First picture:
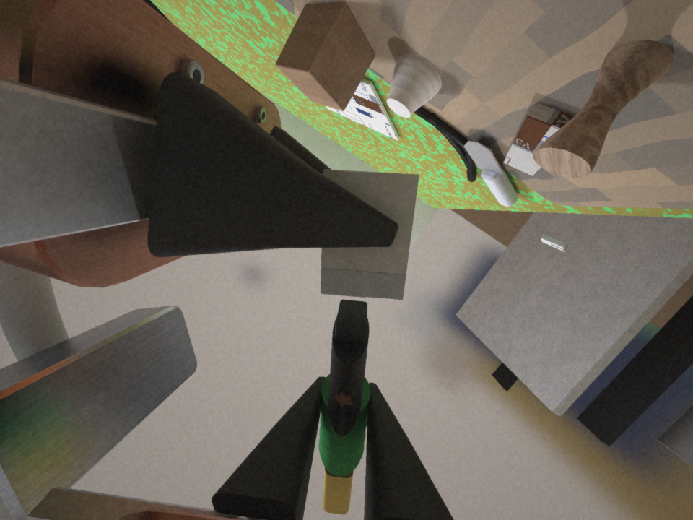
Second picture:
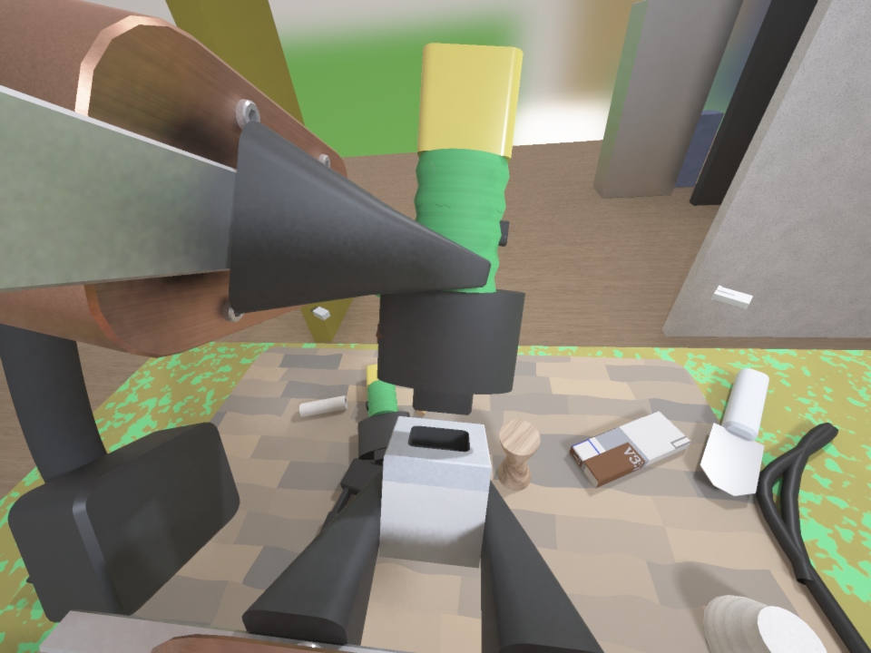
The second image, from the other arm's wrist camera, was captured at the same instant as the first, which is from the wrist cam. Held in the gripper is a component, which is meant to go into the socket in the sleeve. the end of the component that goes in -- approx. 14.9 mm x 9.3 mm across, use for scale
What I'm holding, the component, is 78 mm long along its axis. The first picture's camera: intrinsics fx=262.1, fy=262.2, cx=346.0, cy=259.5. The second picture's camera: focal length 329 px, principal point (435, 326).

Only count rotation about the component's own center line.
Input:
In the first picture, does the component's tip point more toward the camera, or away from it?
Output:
toward
